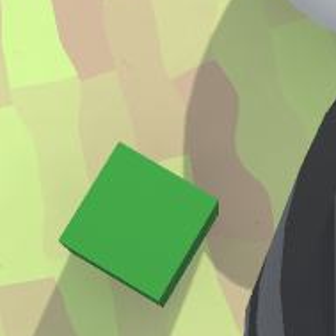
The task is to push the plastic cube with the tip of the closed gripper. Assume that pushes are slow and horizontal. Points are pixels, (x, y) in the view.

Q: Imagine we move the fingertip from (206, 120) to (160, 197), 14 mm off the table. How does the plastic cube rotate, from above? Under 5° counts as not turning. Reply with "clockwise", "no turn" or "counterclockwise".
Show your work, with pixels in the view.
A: In the view, it goes mostly down.
The center of mass is at (141, 227).
The push's line passes through the center of mass.
Pushing down, through the center of mass, slides it with almost no turn.
Answer: no turn
